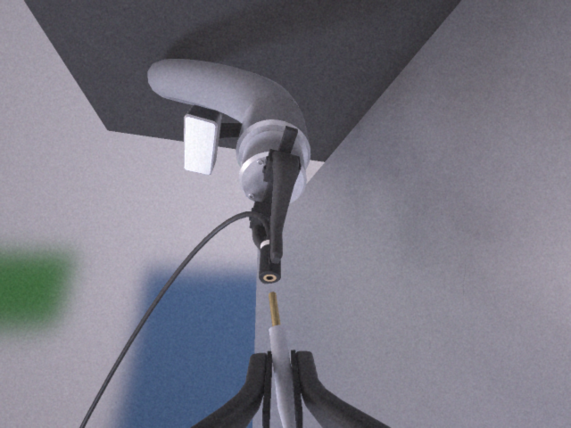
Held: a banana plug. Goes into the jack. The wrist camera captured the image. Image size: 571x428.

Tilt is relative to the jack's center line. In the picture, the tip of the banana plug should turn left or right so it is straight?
right
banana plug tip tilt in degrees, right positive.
-8
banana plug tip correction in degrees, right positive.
8
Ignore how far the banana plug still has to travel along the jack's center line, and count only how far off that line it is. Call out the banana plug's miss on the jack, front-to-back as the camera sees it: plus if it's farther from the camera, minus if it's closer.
-2.6 mm
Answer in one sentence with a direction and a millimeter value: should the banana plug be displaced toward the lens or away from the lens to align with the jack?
It should be displaced 2.6 mm away from the lens.
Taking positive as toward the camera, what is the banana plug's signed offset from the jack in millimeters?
+2.6 mm
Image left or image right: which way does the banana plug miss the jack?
Image right
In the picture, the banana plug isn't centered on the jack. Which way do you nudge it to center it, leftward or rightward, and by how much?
Leftward, 1.4 mm
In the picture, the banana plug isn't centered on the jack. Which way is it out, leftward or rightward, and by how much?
Rightward, 1.4 mm
